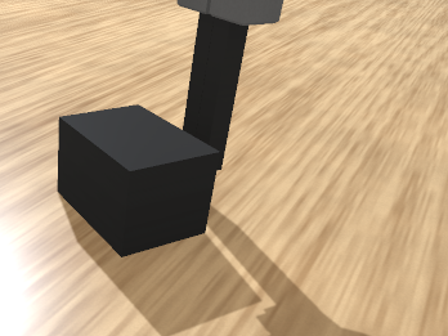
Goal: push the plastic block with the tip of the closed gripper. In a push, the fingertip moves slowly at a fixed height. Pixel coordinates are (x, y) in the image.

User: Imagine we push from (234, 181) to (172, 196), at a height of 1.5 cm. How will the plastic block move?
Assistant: It slides, and turns clockwise by about 20° (seen from above).
